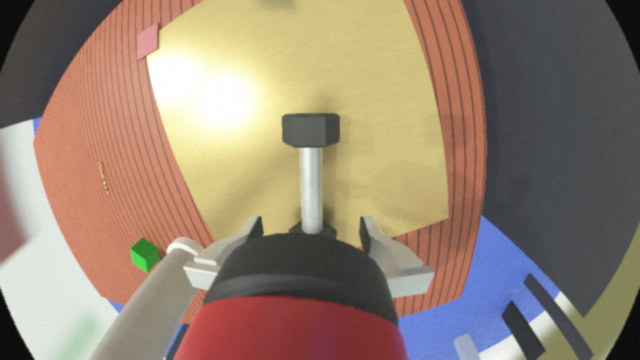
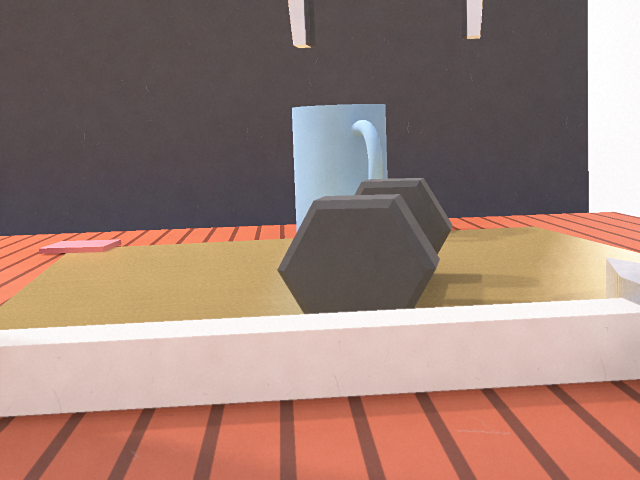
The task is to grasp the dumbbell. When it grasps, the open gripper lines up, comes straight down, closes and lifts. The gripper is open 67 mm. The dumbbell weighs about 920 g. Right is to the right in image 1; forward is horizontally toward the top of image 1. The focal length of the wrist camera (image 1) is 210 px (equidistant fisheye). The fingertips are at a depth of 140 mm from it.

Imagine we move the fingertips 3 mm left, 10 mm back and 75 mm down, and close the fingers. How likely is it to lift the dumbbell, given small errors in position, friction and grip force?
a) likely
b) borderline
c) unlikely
c
